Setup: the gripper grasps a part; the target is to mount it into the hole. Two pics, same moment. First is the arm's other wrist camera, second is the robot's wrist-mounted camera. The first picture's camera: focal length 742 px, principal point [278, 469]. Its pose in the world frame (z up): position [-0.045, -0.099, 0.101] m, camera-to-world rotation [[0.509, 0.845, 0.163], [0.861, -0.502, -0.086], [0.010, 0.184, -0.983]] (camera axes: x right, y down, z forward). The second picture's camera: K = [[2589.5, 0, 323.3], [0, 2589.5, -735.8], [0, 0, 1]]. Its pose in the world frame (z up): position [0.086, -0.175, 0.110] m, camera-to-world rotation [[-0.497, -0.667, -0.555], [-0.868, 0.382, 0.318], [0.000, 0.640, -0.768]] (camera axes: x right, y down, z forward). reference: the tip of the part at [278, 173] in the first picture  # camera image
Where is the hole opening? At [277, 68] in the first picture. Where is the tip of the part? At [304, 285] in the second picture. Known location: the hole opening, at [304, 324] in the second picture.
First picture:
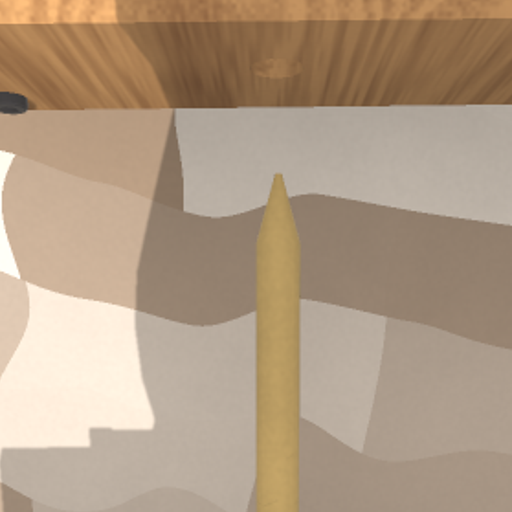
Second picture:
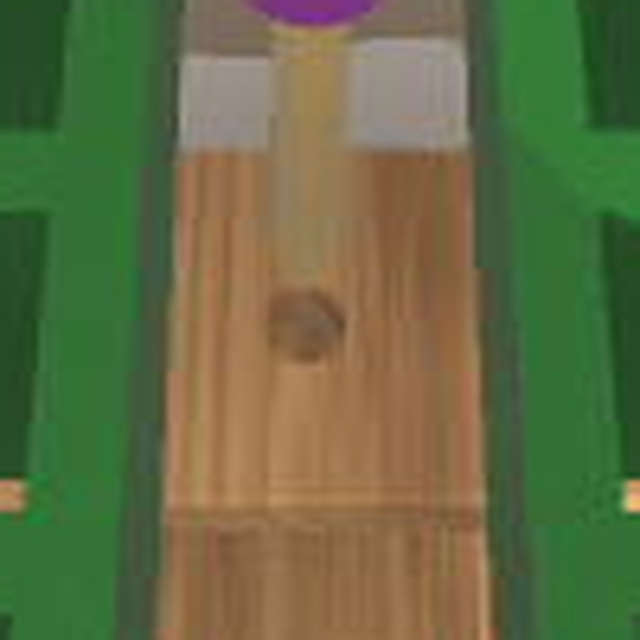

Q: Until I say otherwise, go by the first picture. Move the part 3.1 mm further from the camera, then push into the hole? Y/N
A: Yes. It's already straight, so go ahead.
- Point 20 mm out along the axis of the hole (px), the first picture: [279, 263]
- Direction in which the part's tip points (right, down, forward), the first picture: [0.00, -0.99, -0.16]
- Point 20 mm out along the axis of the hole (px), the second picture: [303, 174]
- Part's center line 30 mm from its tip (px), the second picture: [310, 44]
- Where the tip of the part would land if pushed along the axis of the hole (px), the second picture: [305, 365]
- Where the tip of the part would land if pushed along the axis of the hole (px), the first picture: [276, 58]
